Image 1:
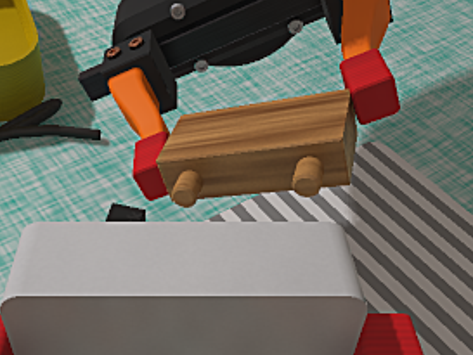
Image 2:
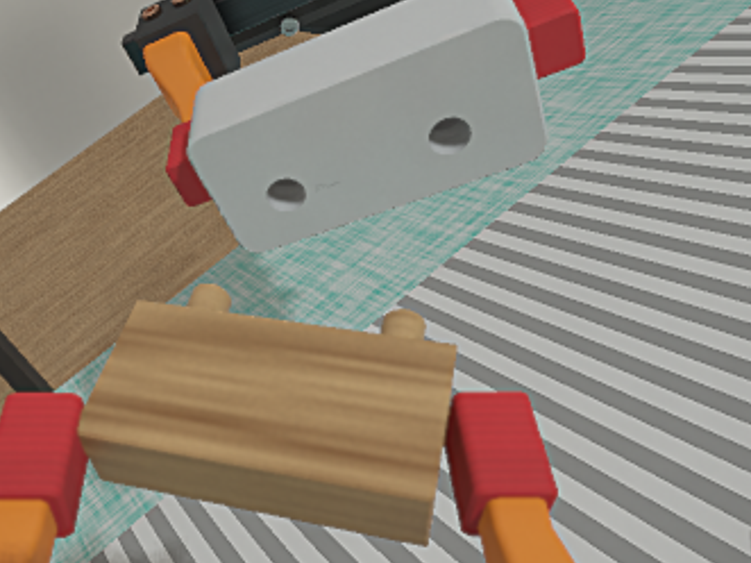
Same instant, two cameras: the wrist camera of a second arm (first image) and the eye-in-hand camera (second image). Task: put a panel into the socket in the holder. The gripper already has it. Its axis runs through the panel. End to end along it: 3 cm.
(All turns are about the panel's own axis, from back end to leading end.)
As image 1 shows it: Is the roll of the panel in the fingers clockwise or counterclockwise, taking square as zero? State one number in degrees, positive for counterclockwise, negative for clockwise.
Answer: -6.0

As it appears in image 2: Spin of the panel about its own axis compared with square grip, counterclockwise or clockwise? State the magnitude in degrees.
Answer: counterclockwise, 6.0°

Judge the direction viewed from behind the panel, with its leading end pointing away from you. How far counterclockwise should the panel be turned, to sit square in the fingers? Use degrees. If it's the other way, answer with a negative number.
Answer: -6.0

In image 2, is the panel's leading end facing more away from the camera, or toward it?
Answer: away

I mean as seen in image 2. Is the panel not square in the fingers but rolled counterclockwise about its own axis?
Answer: yes
